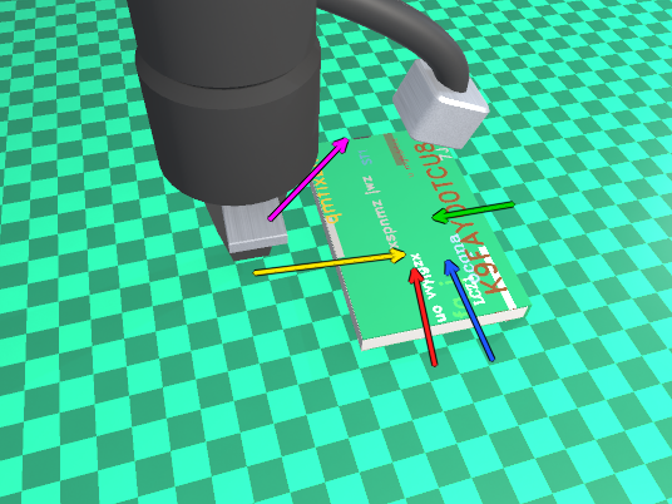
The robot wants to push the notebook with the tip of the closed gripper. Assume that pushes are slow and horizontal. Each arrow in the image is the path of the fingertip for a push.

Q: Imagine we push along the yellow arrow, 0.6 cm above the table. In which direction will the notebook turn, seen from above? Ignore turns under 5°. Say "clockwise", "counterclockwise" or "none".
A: counterclockwise
